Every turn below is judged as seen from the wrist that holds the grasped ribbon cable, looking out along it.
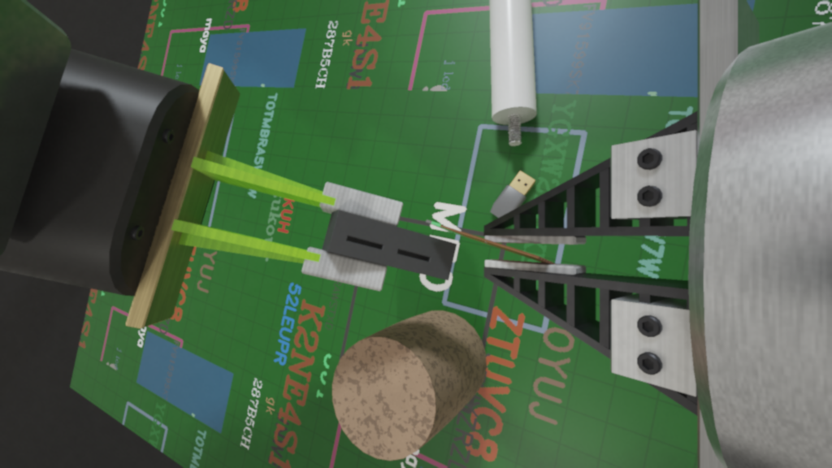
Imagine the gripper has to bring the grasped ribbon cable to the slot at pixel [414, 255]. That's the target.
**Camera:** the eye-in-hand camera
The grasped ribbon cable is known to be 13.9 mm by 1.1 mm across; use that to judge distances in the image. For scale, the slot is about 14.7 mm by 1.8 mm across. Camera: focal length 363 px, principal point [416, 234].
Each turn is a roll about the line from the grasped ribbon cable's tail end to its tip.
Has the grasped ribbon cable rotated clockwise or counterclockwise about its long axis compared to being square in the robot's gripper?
Clockwise
